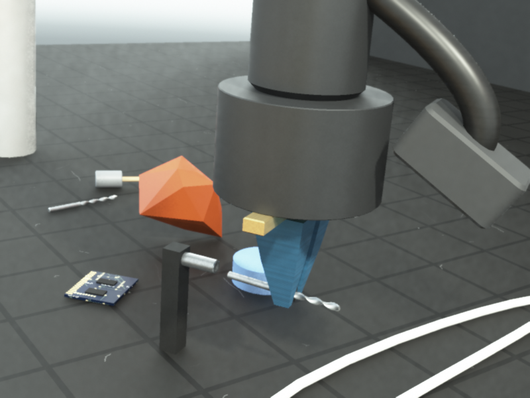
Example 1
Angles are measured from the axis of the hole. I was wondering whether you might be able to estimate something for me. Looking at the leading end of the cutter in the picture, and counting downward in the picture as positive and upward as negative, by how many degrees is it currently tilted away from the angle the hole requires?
-2°
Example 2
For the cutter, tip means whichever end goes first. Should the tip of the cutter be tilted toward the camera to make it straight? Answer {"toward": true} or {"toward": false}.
{"toward": true}
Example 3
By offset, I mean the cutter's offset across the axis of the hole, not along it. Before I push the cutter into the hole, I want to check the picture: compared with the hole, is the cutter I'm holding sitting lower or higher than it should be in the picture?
lower
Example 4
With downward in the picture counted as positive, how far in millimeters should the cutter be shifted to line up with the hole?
-2.0 mm
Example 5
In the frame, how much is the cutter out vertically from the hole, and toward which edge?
2.0 mm, toward the bottom edge
